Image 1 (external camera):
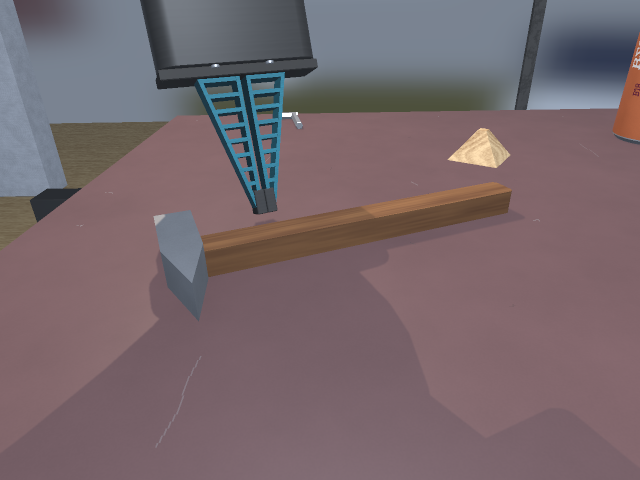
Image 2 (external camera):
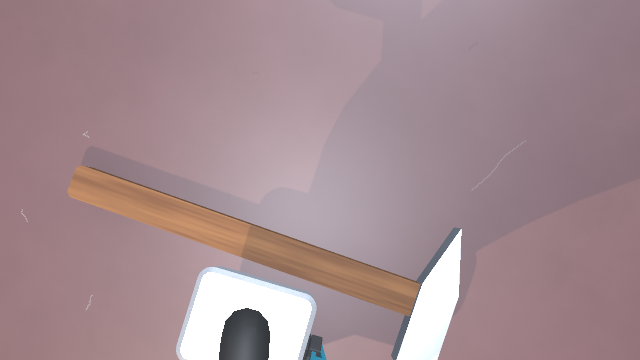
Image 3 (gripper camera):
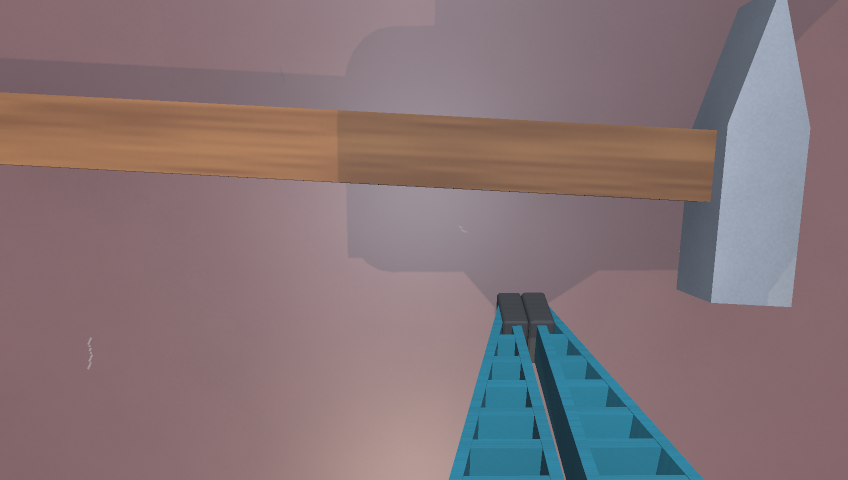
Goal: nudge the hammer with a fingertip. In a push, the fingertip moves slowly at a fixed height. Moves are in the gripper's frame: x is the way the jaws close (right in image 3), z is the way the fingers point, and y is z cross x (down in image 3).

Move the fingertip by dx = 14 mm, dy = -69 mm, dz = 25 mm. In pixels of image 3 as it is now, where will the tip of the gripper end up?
(569, 52)

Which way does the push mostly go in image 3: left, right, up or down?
up

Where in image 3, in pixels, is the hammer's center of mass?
(683, 175)

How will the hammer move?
It slides, and turns clockwise by about 45° (seen from above).
